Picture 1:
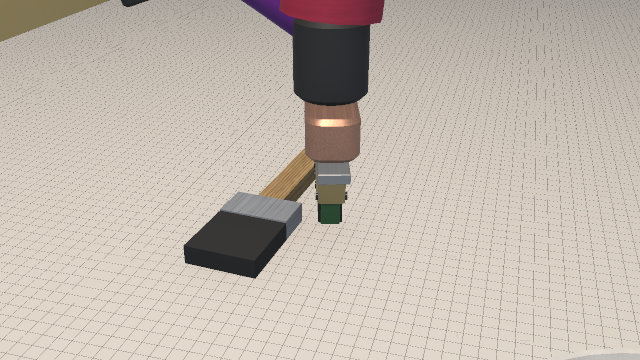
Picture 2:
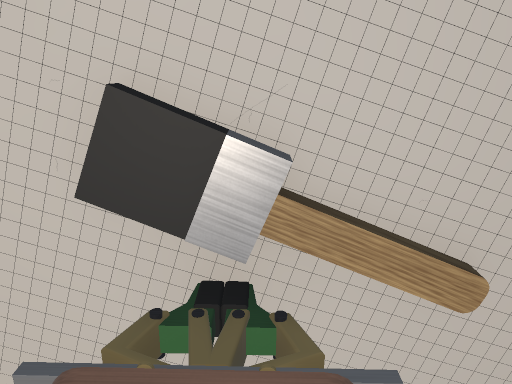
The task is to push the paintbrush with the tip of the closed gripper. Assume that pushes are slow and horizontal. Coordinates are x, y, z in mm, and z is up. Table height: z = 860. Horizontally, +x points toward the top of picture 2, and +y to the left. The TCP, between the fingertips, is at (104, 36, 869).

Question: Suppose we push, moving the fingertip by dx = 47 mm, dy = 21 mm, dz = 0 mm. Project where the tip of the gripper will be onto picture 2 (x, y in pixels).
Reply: (168, 189)

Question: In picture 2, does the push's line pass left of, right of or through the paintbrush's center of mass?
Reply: Left of it

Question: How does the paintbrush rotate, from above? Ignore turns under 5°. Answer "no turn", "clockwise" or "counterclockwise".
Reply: clockwise
